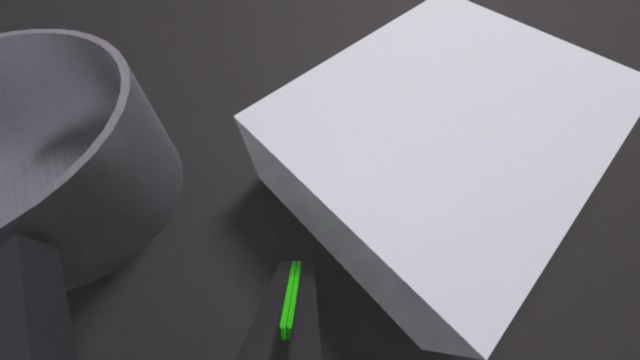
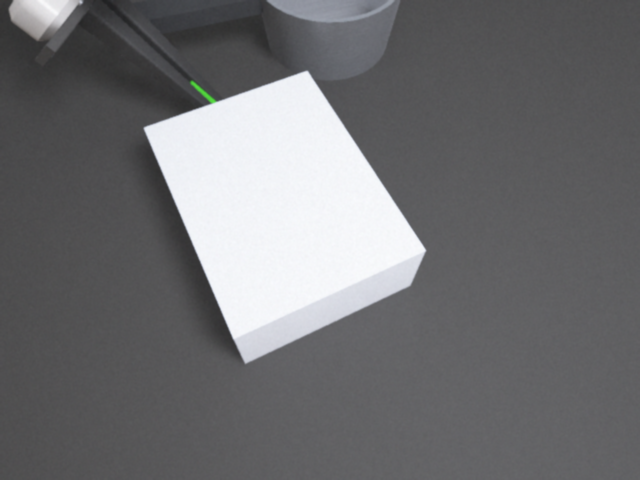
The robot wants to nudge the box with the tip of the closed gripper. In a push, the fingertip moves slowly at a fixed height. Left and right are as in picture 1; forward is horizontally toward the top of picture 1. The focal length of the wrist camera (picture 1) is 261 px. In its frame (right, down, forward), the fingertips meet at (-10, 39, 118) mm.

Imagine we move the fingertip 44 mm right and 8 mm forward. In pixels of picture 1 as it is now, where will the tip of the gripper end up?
(392, 247)

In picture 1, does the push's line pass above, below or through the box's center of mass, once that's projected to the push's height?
Below it

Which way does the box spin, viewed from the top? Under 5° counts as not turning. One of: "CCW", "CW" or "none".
CCW
